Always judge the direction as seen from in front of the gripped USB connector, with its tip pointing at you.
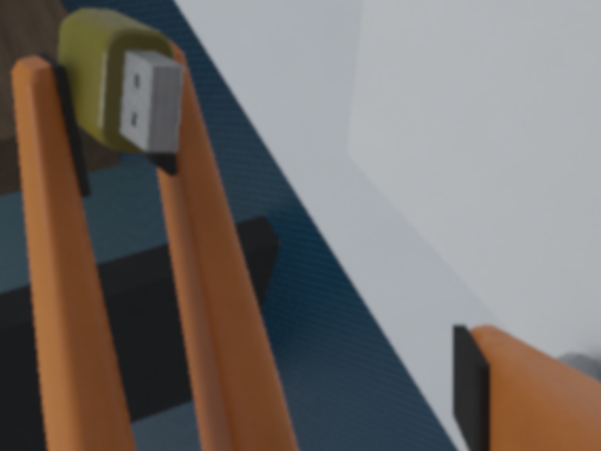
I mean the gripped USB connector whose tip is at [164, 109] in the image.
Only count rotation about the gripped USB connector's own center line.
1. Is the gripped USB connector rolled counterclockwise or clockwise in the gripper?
Clockwise
